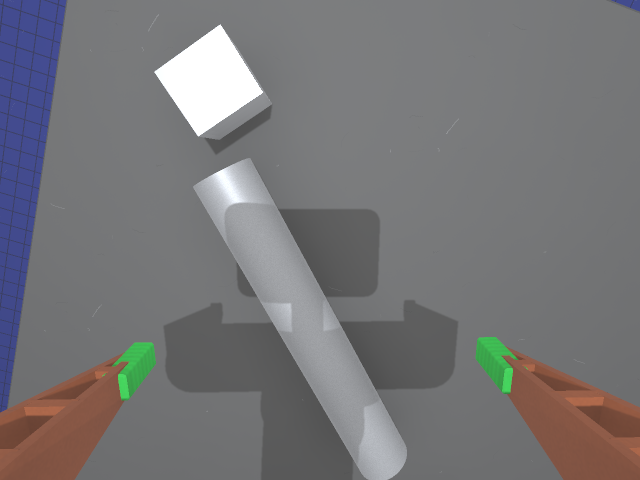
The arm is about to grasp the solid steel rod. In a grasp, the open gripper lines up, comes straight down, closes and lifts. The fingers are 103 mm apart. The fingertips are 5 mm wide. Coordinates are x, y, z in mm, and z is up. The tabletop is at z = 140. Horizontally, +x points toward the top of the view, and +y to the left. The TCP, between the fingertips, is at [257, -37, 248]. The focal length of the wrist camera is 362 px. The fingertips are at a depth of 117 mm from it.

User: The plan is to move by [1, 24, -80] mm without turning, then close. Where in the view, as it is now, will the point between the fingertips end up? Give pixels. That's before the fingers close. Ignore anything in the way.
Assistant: [270, 270]

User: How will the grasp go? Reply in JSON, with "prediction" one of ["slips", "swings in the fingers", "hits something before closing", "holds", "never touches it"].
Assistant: {"prediction": "slips"}

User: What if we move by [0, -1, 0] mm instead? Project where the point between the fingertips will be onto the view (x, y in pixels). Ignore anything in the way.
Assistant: [319, 350]

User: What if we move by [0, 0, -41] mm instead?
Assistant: [315, 301]
